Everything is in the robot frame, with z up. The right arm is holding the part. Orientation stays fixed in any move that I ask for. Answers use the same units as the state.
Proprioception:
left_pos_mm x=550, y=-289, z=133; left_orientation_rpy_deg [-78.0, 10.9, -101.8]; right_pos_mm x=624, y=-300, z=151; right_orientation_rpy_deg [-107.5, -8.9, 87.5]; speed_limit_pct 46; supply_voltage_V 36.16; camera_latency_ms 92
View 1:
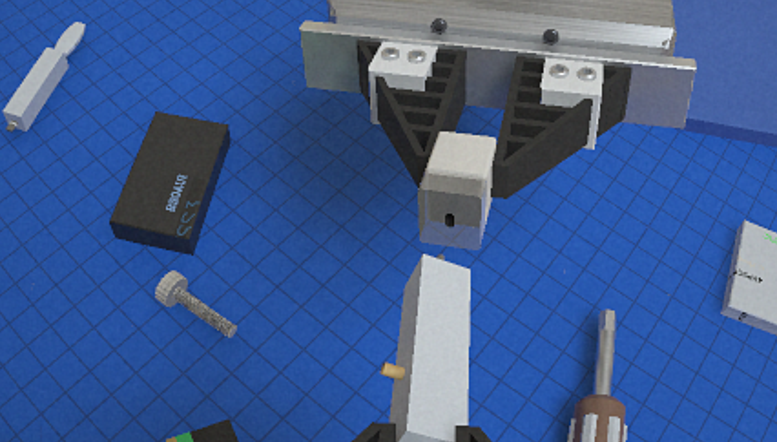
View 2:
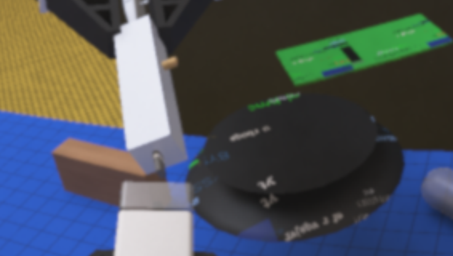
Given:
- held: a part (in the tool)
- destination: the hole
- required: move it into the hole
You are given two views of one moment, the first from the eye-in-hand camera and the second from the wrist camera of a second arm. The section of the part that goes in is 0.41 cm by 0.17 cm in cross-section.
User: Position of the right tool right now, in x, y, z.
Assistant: x=624, y=-300, z=151

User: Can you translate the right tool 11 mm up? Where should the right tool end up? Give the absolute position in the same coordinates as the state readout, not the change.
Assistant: x=624, y=-300, z=162
